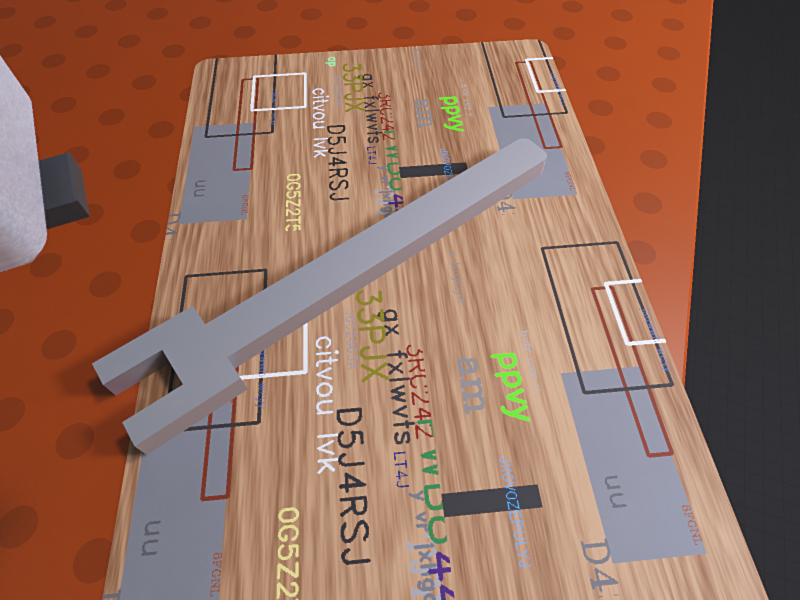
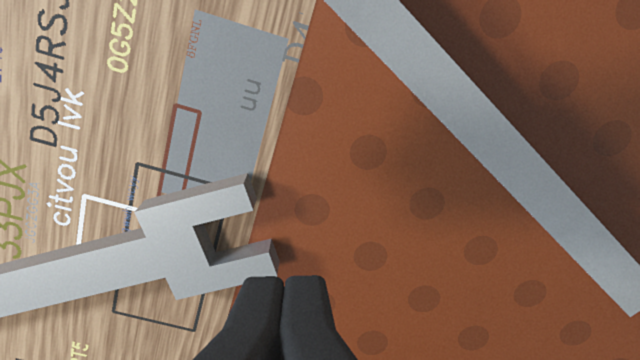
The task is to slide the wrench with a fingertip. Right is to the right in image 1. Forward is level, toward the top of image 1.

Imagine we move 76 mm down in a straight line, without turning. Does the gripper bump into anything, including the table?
No.
